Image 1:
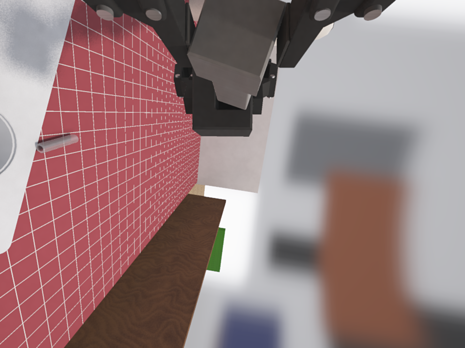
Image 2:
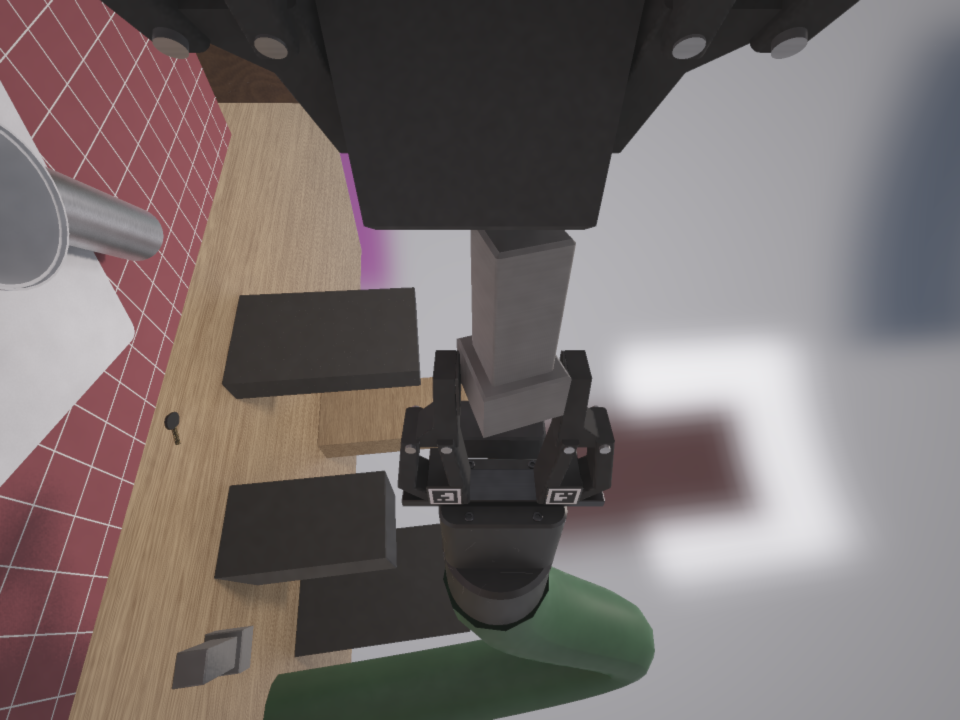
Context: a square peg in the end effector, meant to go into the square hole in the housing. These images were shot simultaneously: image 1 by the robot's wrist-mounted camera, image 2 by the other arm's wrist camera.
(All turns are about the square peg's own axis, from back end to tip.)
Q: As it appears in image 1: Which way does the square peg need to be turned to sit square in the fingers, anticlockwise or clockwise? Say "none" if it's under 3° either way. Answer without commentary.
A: anticlockwise

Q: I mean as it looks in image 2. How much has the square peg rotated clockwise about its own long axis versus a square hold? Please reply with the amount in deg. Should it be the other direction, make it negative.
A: -18.7

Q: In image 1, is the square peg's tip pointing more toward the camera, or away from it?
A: away
